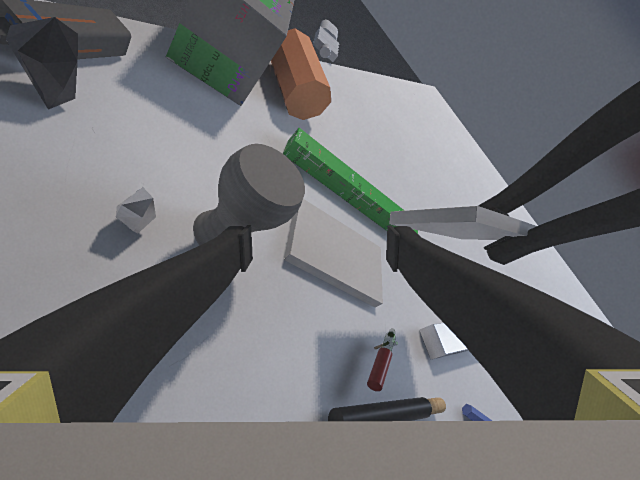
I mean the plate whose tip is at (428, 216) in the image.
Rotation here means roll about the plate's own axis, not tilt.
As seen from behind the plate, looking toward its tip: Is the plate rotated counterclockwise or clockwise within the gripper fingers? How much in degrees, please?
counterclockwise, 29 degrees
